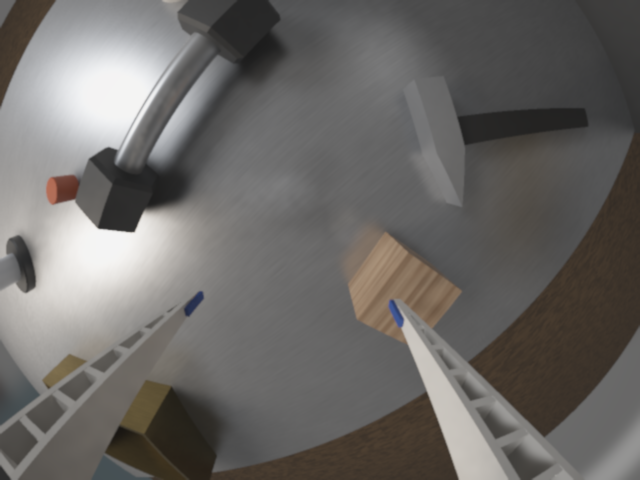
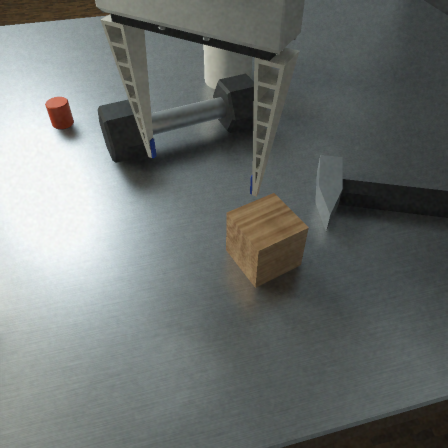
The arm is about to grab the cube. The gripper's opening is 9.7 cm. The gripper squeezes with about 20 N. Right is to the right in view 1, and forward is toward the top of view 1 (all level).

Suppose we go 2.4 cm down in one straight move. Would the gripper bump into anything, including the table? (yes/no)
yes
